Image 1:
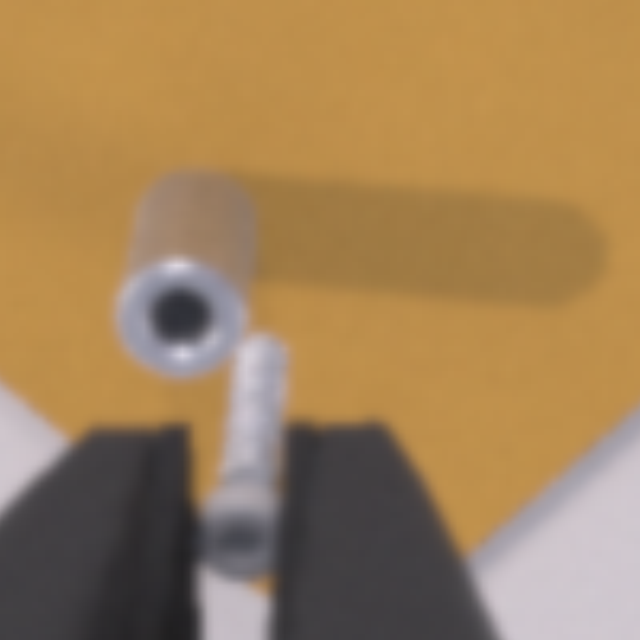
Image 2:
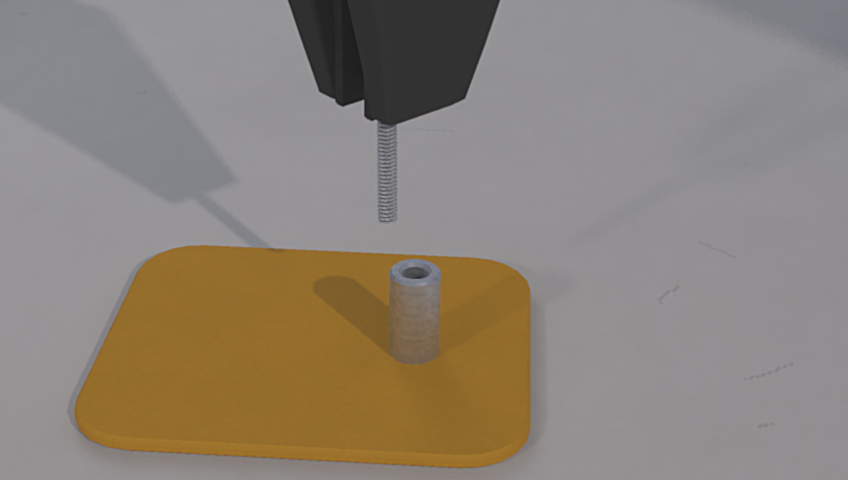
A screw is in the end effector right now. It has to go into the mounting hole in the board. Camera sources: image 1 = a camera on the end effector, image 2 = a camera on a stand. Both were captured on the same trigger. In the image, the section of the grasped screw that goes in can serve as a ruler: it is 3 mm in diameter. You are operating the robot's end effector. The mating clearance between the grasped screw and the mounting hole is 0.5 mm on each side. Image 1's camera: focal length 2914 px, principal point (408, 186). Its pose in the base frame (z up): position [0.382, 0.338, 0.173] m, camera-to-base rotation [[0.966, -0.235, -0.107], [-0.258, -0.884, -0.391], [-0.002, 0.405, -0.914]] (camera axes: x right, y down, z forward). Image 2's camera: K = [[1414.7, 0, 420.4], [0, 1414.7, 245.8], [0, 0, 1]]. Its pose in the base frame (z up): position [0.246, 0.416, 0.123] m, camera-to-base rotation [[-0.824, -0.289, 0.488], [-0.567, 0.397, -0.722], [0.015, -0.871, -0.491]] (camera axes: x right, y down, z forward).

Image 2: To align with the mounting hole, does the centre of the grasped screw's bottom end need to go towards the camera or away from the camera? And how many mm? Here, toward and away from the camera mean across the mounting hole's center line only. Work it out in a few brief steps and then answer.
Image 2: tip at (387, 221), mounting hole at (415, 270)
Image 1: tip at (261, 356), mounting hole at (180, 322)
Let g be the gap along the axis, d the offset away from image 2's camera, and s the offset to the right in image 2
s ≈ -4.2 mm
In image 2 it looks 7.3 mm out along the axis: 0.86 g + 0.51 d + 0.01 s = 7.3
In image 1 it looks 4.9 mm across the axis (right is positive): 0.87 d - 0.5 s = 4.9
Solving: g = 6.6 mm, d = 3.2 mm
Final answer: 3.2 mm towards
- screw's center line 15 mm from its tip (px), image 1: (248, 484)
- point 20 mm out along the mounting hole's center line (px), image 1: (153, 489)
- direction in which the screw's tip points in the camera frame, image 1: [0.00, -0.40, 0.92]
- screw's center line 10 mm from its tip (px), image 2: (387, 160)
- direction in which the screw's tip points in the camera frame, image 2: [-0.01, 0.87, 0.50]
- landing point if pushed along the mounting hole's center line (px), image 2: (387, 259)
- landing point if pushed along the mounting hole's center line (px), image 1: (267, 306)
